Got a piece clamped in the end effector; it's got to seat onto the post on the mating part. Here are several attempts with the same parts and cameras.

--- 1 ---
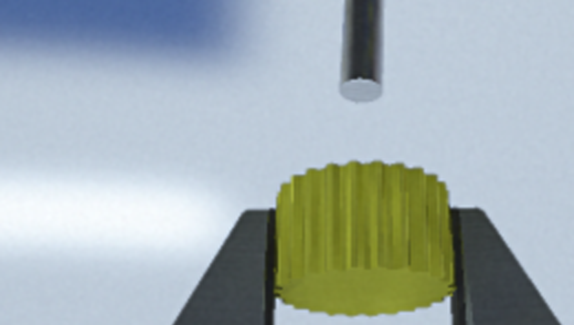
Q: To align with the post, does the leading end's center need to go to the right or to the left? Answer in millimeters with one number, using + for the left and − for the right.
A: 0.9
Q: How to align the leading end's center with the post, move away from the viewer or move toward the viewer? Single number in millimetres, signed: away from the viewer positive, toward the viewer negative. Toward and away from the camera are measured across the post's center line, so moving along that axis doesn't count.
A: 6.3
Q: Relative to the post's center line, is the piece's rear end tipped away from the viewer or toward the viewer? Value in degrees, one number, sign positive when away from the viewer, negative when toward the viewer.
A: 1
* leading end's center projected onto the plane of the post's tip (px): (367, 69)
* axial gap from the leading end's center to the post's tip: 21.6 mm

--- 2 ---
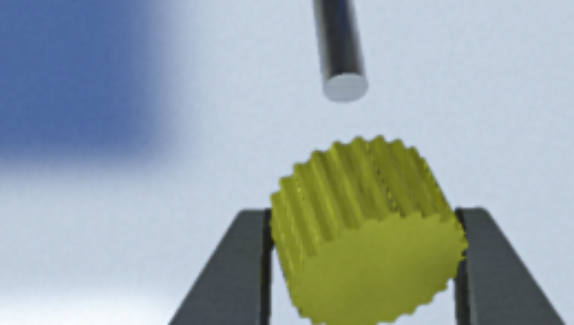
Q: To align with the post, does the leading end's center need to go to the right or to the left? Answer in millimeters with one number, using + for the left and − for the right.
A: -1.7
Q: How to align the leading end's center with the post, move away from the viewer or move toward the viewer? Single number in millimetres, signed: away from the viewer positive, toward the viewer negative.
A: -1.1
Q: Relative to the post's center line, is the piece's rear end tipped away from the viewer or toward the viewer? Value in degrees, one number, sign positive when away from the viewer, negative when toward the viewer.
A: -11
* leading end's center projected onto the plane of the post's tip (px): (335, 94)
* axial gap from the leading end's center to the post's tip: 19.0 mm

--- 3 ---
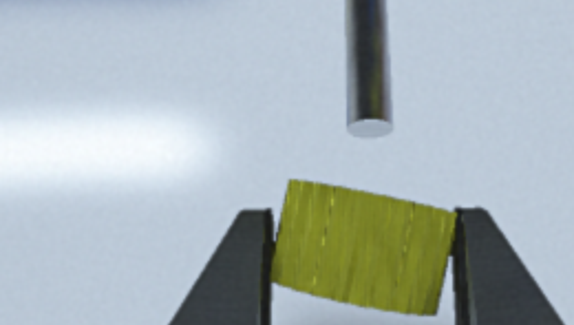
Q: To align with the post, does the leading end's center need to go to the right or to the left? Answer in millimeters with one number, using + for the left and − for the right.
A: 0.2
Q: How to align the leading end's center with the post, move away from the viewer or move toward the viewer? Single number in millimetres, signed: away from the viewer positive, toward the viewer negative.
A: 5.2
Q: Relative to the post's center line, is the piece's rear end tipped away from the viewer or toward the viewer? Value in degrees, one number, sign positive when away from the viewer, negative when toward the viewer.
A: 15
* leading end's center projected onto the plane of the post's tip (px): (371, 114)
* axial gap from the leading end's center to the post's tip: 12.7 mm

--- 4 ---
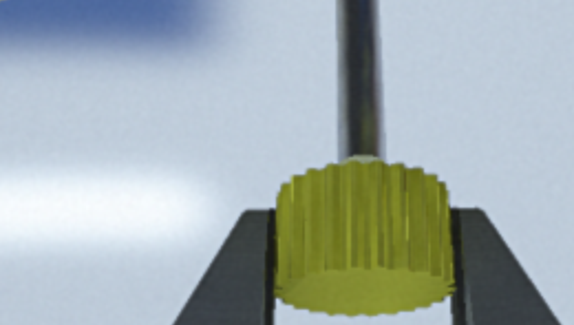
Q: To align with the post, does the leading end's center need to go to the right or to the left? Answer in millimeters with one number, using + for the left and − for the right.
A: 0.0
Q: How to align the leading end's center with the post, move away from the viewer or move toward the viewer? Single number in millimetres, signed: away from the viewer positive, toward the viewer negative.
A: 0.0
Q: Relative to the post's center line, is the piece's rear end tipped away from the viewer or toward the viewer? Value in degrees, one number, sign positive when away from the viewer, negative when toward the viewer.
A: 0
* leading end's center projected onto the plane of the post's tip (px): (362, 166)
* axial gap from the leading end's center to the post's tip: 4.8 mm

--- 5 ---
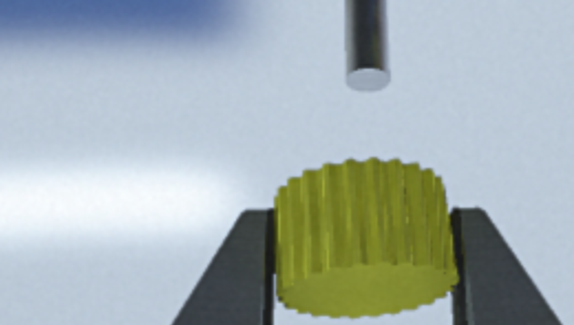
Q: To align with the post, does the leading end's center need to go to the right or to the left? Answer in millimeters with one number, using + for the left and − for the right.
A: -1.4
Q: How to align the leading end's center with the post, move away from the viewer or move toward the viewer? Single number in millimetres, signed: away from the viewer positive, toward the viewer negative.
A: 3.3
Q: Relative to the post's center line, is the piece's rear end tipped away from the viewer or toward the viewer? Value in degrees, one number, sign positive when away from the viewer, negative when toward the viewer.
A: -2
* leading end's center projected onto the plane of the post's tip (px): (358, 69)
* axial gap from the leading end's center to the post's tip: 21.0 mm
